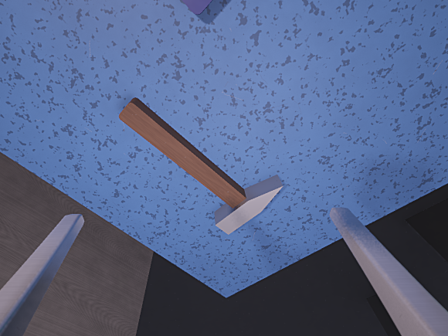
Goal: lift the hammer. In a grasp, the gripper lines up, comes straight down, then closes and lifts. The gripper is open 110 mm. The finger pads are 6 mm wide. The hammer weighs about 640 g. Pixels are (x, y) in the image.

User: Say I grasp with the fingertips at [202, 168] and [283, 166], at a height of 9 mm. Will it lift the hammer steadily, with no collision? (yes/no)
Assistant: no
